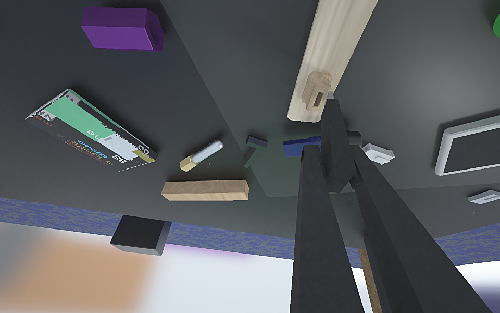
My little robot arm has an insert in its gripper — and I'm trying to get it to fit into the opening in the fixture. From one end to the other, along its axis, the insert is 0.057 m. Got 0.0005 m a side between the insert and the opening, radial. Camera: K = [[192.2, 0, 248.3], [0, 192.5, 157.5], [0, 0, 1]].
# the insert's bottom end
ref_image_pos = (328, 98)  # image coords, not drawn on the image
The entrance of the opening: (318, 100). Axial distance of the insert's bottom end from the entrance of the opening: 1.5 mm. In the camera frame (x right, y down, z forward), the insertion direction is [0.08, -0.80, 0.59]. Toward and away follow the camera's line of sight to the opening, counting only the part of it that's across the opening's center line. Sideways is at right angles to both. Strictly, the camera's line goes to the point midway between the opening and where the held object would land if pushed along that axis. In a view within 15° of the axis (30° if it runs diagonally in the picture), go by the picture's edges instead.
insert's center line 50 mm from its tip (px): (334, 168)
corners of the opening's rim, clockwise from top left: (318, 92), (324, 93), (318, 107), (313, 106)
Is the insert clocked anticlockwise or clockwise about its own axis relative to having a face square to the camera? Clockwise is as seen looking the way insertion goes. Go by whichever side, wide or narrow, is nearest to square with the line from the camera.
clockwise
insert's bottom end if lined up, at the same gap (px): (318, 101)
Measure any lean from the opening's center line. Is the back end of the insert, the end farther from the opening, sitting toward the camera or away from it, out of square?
Toward the camera
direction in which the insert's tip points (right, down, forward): [0.19, -0.79, 0.59]
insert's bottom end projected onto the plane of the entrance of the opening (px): (327, 96)
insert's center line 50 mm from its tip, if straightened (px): (347, 169)
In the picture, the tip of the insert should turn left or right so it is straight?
left
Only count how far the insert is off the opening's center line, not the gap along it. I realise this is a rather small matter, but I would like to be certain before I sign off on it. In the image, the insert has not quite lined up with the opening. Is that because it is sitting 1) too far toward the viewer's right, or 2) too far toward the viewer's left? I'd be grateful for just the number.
1
